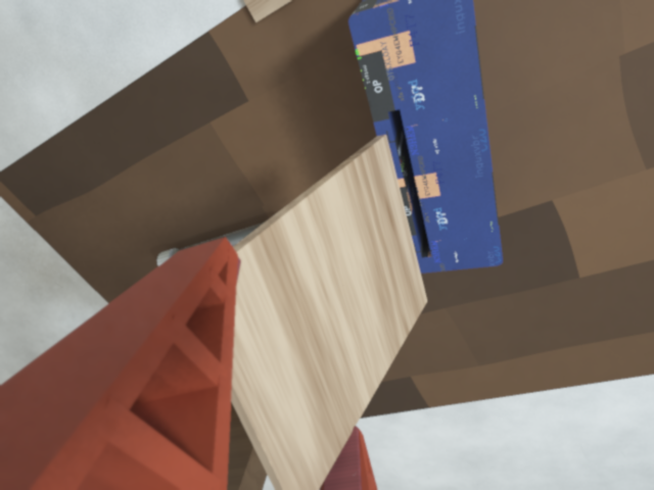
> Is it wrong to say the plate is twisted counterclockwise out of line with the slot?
No
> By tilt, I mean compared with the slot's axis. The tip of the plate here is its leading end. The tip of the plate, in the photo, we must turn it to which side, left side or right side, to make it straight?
left
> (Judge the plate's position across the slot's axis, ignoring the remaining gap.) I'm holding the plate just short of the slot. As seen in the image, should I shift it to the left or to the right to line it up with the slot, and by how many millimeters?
To the right, 1 mm
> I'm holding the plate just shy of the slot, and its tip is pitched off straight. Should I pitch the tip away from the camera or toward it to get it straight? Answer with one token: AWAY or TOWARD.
TOWARD
